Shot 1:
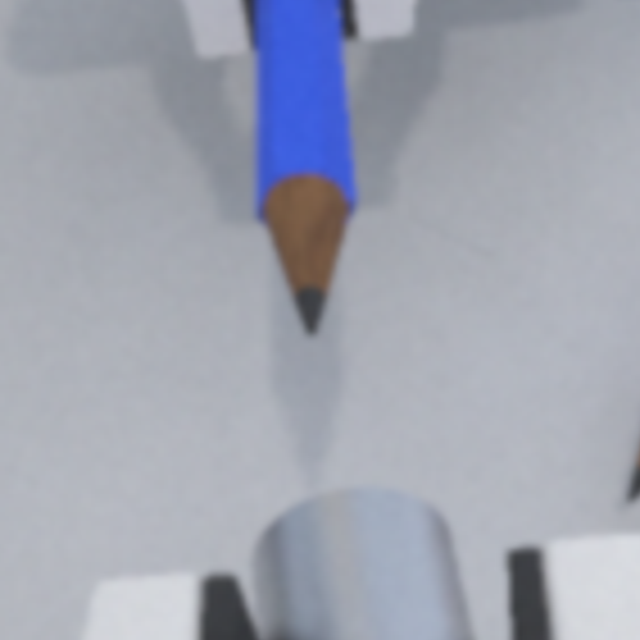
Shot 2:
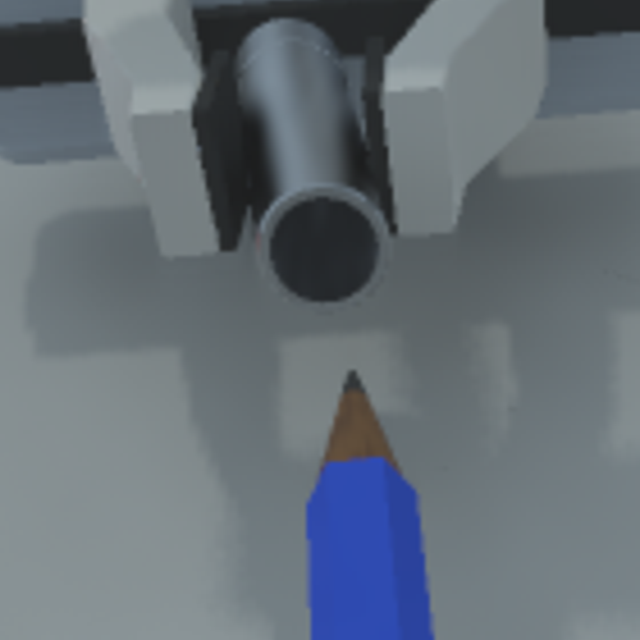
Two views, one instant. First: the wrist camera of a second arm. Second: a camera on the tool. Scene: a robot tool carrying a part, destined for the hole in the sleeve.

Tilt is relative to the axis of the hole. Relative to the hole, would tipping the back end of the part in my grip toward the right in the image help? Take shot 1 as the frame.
No

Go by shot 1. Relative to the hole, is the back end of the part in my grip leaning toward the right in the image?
Yes

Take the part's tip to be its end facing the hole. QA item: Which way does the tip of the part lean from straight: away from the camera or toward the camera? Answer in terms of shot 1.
The tip leans 3° toward the camera.
